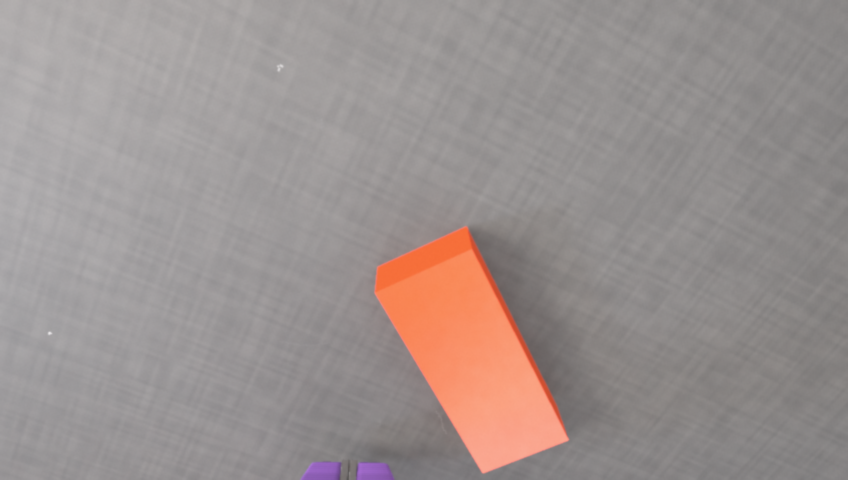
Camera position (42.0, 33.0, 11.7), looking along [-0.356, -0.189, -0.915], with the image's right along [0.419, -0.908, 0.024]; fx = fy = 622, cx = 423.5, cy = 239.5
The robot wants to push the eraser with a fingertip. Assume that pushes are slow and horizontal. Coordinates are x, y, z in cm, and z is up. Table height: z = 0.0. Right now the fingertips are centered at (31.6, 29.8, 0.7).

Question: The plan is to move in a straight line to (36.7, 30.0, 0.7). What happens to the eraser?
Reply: It slides, and turns clockwise by about 35° (seen from above).

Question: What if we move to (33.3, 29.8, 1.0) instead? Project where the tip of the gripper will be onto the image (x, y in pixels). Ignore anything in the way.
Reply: (379, 429)
